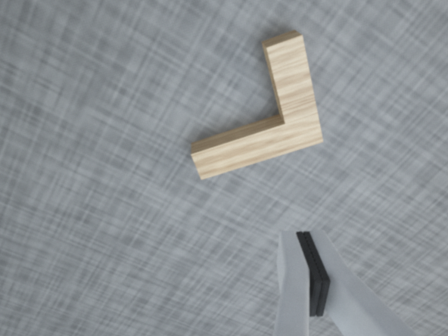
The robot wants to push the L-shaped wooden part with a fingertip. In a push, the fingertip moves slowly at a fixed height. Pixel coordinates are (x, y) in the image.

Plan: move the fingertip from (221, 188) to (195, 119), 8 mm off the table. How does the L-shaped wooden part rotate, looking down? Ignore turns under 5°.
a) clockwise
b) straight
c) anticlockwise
a

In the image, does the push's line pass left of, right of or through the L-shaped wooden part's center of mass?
Left of it

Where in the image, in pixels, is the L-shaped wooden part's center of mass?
(266, 120)

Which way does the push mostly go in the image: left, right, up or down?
up
